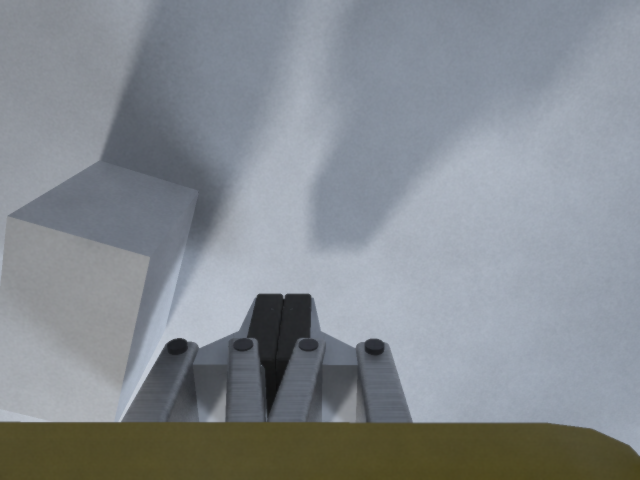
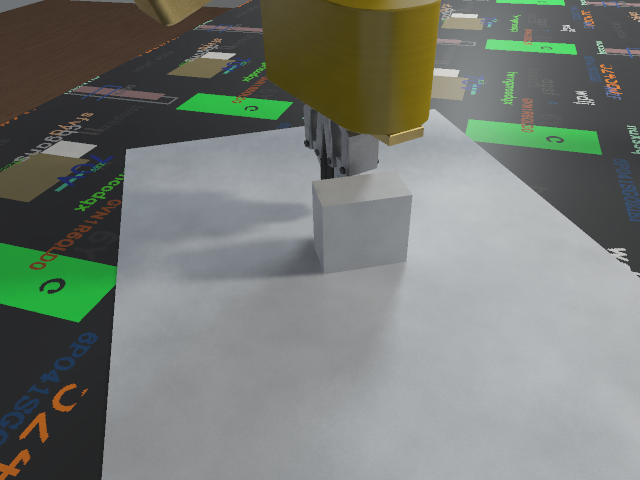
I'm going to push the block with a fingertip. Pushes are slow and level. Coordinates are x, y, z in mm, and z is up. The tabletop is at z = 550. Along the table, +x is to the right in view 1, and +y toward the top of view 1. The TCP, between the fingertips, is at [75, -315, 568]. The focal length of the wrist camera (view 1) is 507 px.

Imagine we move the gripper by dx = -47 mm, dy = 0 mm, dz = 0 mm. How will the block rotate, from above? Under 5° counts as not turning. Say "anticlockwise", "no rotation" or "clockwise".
clockwise

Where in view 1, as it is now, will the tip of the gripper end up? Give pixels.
[121, 326]

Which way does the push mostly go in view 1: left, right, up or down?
left
